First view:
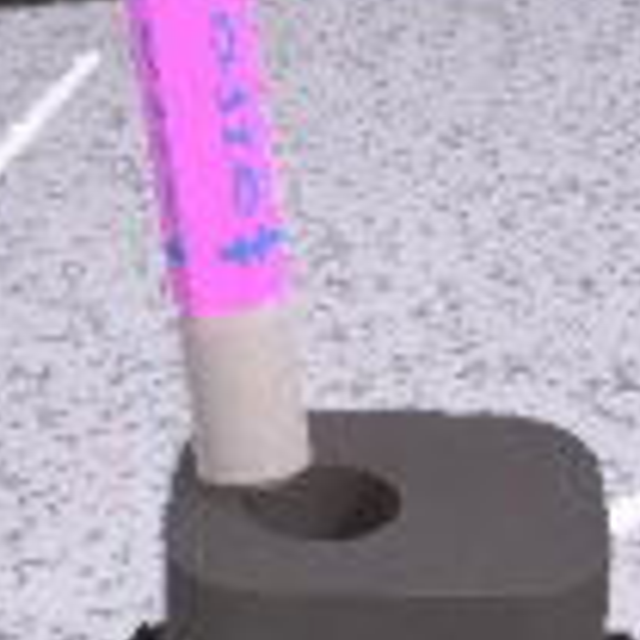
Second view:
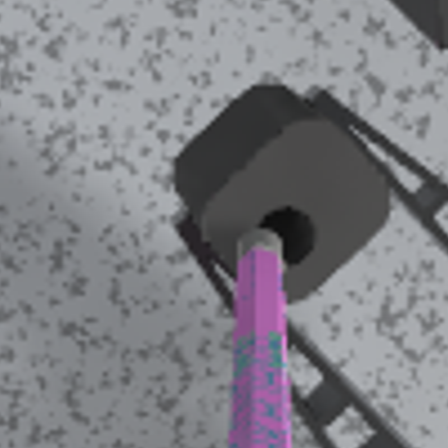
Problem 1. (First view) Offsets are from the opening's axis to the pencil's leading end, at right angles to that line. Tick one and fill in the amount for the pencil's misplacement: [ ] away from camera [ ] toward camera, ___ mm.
Away from camera, 2.0 mm
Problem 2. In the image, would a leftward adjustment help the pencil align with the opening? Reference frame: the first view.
No
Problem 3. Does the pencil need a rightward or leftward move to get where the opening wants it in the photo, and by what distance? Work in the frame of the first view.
Rightward, 4.2 mm
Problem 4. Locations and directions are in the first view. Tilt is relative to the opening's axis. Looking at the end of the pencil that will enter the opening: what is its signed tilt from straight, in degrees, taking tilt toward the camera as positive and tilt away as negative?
8°
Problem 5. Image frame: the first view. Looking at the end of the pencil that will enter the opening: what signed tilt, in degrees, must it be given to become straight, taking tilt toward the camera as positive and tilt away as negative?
-8°
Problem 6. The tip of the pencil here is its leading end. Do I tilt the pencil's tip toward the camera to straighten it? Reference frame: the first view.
No.
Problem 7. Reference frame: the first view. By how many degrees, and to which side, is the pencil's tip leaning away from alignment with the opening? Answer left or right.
8 degrees, right
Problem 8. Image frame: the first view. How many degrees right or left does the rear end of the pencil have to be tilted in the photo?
8° right.
